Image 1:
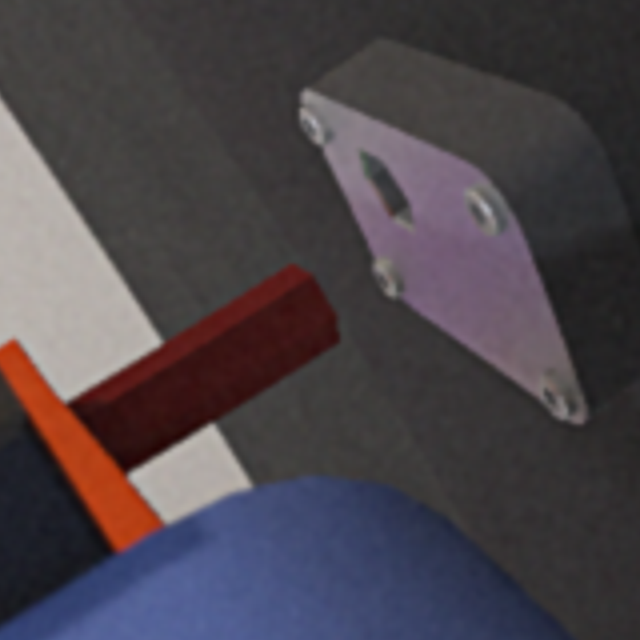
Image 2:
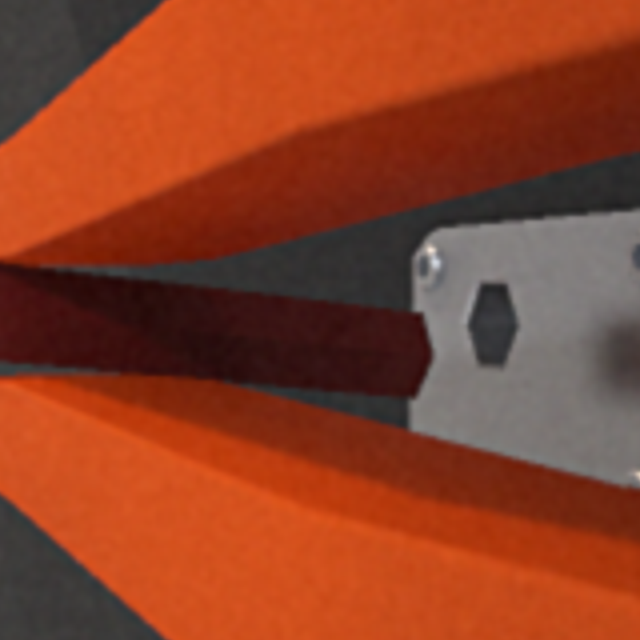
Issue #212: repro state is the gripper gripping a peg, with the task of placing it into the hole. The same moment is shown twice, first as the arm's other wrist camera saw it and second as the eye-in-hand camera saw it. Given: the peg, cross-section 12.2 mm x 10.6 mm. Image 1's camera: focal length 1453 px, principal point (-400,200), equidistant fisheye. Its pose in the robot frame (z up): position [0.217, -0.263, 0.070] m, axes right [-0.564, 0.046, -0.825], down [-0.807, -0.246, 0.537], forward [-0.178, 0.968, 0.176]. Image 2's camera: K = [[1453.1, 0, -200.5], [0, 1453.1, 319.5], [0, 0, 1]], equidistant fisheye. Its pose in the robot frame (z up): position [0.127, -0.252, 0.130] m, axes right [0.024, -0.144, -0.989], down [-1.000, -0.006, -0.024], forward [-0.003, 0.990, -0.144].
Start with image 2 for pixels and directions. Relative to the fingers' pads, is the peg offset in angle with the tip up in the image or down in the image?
Down
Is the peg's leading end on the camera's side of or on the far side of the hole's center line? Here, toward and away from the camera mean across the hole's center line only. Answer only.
Camera's side
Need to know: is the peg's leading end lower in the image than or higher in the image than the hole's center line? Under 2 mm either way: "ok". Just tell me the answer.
Lower
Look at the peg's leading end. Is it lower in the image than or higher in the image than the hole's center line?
Lower
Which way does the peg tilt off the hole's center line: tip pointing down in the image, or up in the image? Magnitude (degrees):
4° down
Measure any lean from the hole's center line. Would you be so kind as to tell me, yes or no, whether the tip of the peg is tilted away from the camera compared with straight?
Yes
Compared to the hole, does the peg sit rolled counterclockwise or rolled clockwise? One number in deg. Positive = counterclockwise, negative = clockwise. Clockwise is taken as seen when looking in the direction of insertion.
0
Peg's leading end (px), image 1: (316,302)
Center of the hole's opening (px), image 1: (387,190)
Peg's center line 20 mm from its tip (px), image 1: (190,381)
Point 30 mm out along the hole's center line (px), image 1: (209,313)
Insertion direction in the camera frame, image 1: [0.82, -0.54, -0.18]
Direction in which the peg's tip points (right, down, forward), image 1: [0.86, -0.50, -0.09]
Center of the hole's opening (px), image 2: (489,324)
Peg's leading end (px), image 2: (405,355)
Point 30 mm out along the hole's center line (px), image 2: (296,319)
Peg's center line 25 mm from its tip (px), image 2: (235,337)
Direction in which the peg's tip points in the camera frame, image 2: [0.97, 0.09, 0.21]
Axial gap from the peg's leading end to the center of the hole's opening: 17.7 mm
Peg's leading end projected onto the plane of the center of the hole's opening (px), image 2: (517,357)
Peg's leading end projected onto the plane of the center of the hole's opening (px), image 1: (421,228)
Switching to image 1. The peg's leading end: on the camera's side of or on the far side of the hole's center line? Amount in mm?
3.9 mm to the camera's side
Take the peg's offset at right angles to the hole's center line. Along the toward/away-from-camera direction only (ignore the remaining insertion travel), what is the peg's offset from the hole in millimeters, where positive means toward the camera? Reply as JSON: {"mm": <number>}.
{"mm": 3.9}
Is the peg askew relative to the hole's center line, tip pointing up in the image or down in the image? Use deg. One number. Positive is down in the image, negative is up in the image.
2
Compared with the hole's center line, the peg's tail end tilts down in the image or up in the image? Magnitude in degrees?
2° up
